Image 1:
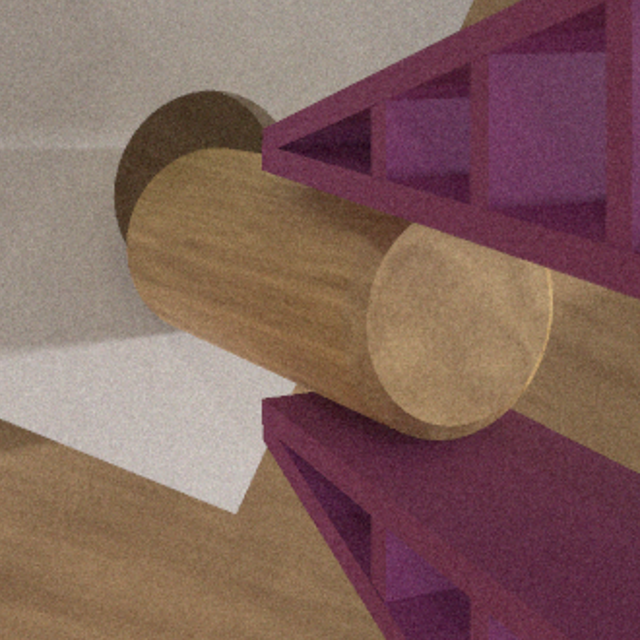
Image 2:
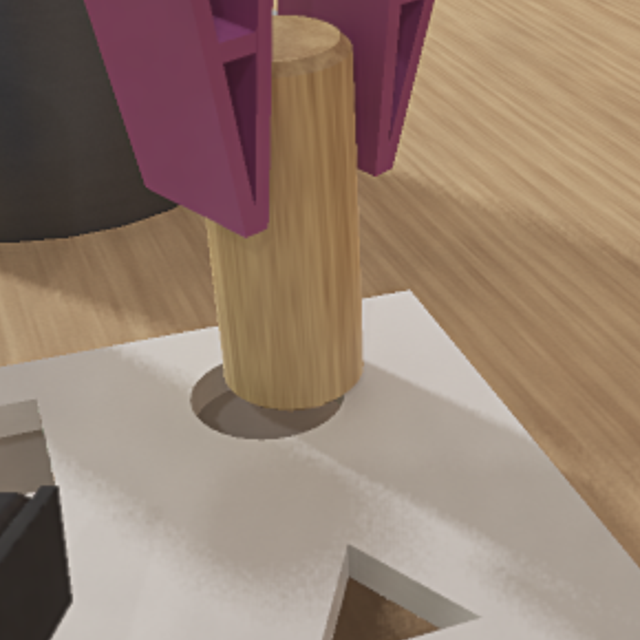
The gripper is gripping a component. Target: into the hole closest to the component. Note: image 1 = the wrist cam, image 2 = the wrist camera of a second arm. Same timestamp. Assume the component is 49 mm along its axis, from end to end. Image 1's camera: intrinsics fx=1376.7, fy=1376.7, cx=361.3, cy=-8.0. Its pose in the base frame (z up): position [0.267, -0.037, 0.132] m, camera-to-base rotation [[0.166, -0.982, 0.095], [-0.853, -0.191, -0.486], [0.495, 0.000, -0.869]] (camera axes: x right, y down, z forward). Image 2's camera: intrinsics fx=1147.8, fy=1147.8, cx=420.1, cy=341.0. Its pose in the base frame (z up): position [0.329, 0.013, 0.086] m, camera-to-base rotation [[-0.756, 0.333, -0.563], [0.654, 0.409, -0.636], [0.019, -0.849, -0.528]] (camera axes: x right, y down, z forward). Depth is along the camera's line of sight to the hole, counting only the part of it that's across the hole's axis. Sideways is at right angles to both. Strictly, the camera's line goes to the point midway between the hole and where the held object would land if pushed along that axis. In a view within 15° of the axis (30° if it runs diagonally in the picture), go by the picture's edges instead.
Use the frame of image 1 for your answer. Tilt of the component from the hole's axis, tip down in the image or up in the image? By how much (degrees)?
2° down
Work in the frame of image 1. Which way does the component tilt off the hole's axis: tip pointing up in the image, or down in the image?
down
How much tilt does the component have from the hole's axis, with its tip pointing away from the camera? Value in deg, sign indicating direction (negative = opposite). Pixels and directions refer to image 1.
1
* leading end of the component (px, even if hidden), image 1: [208, 238]
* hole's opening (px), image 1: [208, 189]
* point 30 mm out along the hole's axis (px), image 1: [342, 231]
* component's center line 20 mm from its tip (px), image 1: [292, 263]
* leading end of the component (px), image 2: [294, 375]
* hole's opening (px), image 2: [268, 393]
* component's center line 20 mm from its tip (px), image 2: [285, 251]
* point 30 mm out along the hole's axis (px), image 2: [255, 196]
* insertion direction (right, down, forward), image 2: [-0.02, 0.85, 0.53]
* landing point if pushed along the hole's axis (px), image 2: [294, 378]
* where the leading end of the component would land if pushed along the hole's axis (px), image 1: [207, 238]
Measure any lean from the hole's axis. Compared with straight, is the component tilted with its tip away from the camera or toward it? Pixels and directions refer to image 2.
It's tilted with its tip away from the camera.
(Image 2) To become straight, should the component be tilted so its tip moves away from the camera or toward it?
It should be tilted so its tip moves toward the camera.
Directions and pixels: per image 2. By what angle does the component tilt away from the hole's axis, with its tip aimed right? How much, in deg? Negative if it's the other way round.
1
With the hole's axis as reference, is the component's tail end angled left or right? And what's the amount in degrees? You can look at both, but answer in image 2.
1° left
